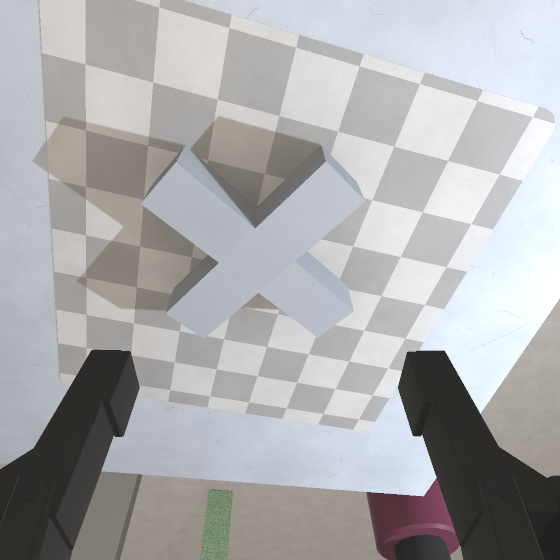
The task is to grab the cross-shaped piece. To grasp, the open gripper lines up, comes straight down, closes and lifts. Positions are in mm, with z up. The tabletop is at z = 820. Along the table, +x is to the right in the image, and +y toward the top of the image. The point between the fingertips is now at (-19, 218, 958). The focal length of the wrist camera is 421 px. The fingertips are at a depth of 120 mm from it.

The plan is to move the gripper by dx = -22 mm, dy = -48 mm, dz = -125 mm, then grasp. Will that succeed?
No.

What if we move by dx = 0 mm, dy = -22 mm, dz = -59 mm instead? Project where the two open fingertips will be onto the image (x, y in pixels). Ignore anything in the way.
(182, 303) and (358, 304)

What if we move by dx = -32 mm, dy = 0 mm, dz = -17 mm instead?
(47, 330) and (288, 331)

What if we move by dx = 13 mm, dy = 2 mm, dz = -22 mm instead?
(194, 314) and (427, 315)

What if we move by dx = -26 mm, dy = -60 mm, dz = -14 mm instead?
(109, 450) and (302, 449)

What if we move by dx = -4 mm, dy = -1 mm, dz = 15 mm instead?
(104, 414) and (398, 414)

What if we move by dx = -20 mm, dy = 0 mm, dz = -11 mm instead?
(78, 343) and (327, 344)

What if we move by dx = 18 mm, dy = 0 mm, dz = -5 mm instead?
(201, 356) and (457, 357)

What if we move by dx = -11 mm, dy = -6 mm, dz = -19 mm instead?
(121, 338) and (351, 339)
